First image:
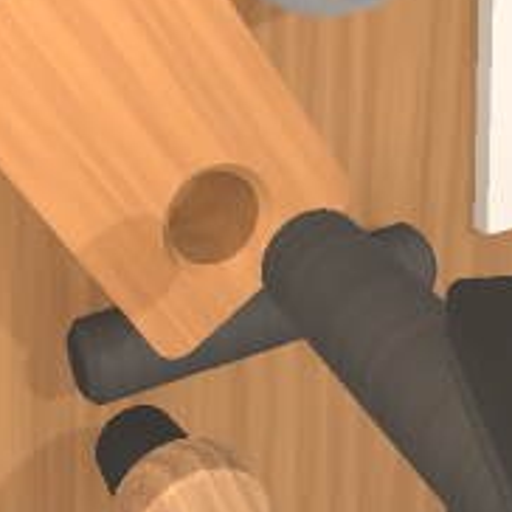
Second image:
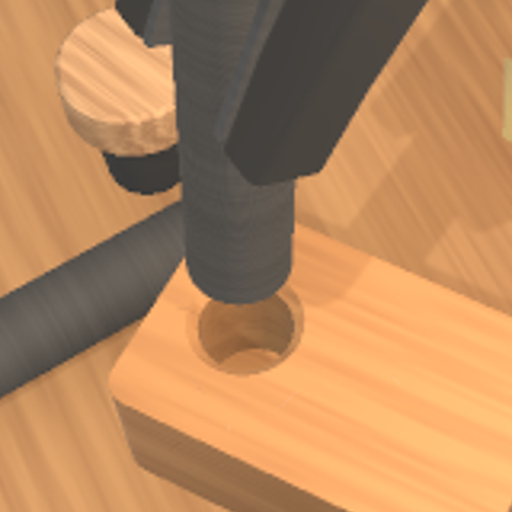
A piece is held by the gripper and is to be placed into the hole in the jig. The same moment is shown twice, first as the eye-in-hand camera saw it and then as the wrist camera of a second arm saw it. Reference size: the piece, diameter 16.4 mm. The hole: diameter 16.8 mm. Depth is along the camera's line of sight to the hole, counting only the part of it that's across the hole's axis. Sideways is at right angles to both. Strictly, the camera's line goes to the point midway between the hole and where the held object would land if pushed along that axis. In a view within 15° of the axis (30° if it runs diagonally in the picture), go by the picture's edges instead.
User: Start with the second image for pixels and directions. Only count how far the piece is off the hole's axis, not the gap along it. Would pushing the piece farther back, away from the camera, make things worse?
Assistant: No
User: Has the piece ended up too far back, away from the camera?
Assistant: No
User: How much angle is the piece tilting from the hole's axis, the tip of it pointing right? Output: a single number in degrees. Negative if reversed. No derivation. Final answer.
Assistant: -3.8
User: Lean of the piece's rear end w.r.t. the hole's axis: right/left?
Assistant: right
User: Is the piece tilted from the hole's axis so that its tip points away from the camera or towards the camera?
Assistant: towards
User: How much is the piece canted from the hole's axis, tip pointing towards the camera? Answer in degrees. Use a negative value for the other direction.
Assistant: +4.2
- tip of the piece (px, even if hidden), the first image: [307, 255]
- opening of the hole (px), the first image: [219, 222]
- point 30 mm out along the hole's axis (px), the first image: [308, 294]
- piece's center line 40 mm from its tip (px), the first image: [455, 406]
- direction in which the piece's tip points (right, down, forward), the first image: [-0.33, -0.27, 0.91]
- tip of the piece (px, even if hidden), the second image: [239, 267]
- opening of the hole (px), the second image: [245, 321]
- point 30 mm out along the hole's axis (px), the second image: [232, 231]
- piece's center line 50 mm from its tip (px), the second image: [236, 46]
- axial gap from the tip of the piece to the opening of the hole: 27 mm
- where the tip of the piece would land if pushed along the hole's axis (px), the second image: [250, 346]
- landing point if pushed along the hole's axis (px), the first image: [226, 194]
